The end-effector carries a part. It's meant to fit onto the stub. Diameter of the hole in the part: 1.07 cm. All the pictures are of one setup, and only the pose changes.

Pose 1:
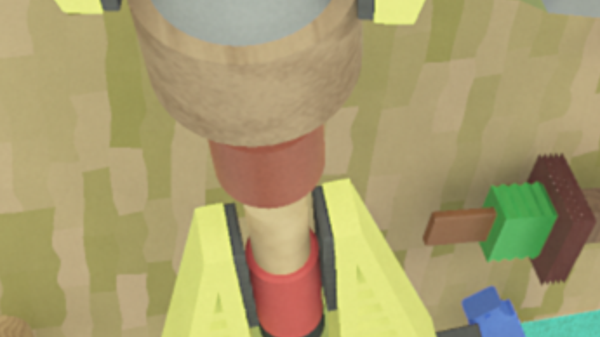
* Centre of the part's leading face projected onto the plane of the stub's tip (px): [274, 191]
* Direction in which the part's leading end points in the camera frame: [-0.04, 0.51, 0.86]
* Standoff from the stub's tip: 10 mm

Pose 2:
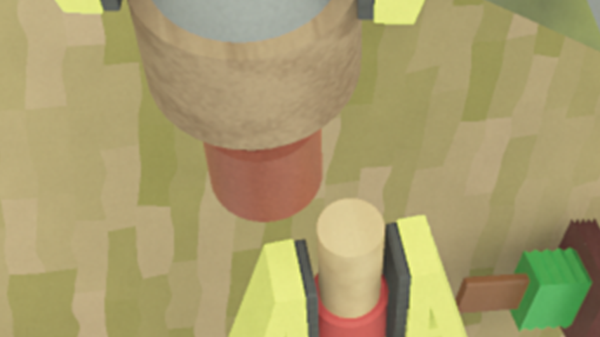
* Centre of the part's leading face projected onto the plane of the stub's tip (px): [268, 188]
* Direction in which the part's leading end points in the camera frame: [-0.05, 0.55, 0.83]
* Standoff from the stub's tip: 4 mm

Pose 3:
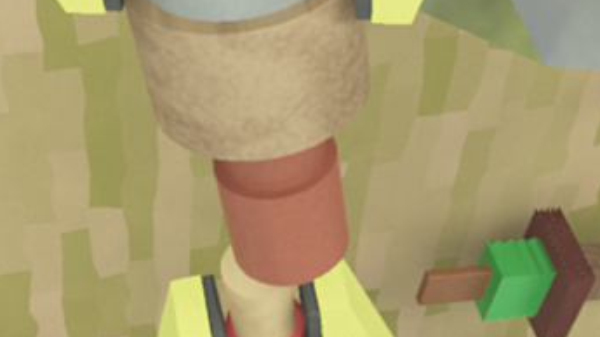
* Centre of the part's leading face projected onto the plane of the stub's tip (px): [293, 262]
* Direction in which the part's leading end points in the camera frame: [0.06, 0.76, 0.65]
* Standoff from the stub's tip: 6 mm

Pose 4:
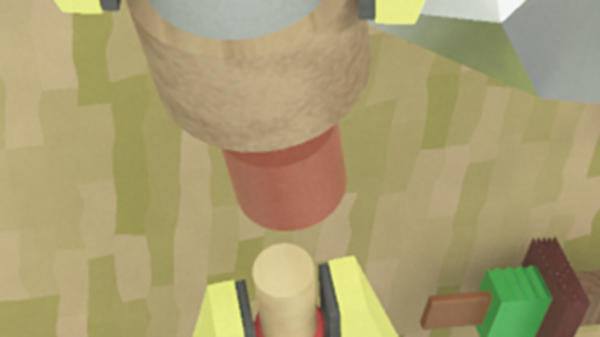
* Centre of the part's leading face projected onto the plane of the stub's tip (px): [298, 265]
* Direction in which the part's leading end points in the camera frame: [0.04, 0.58, 0.81]
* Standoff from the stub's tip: 26 mm

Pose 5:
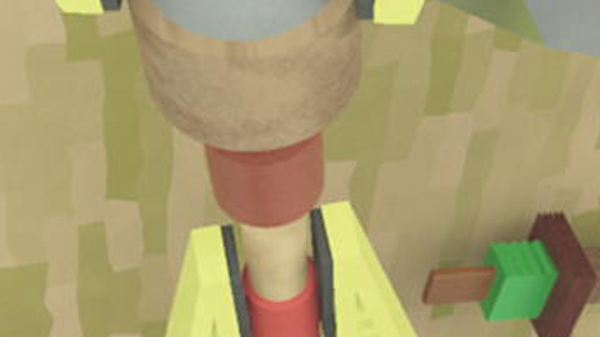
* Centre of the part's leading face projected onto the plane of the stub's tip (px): [272, 212]
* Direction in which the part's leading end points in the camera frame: [-0.04, 0.57, 0.82]
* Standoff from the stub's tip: 9 mm
